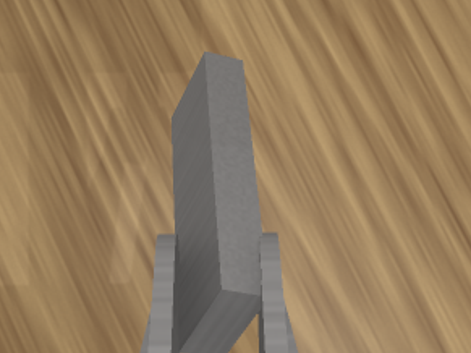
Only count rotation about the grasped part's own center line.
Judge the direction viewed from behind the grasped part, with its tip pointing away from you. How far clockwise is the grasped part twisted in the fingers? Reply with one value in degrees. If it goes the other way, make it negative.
22

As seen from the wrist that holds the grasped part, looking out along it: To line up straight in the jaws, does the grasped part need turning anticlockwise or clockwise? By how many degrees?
22° anticlockwise

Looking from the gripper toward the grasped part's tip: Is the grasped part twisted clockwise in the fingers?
yes

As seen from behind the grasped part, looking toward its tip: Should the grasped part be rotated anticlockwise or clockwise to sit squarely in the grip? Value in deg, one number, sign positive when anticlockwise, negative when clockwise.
22
